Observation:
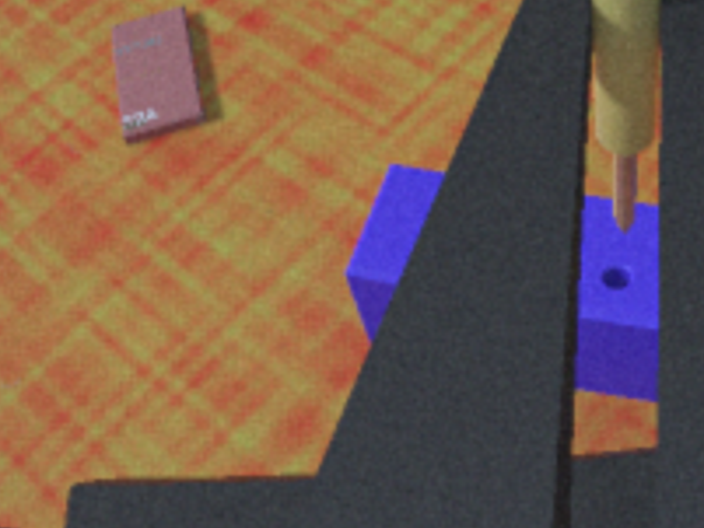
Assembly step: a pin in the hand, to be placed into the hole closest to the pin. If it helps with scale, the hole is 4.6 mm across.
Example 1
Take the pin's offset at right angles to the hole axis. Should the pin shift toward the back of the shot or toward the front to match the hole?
Toward the back
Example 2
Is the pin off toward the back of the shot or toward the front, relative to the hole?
Toward the front
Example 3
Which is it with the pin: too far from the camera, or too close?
Too close to the camera, 3.8 mm.
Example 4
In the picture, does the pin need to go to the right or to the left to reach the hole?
It needs to go to the left.
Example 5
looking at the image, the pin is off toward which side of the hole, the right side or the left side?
the right side
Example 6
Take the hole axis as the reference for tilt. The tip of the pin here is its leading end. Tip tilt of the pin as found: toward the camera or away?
As found, the tip is tilted 7.9° away from the camera.
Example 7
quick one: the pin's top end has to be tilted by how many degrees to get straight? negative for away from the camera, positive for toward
-7.9°
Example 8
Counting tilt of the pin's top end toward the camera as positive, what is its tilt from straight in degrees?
7.9°
